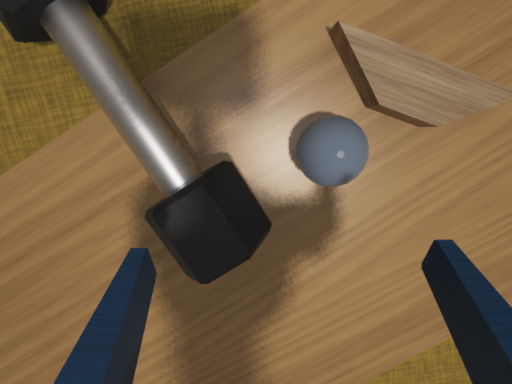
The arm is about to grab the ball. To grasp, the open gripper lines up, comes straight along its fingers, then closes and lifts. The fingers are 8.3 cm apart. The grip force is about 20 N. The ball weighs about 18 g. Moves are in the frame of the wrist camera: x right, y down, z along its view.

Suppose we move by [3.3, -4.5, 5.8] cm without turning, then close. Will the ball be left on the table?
Yes.

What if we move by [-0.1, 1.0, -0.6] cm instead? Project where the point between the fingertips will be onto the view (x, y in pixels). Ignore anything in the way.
[289, 296]

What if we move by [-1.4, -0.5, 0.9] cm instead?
[243, 235]
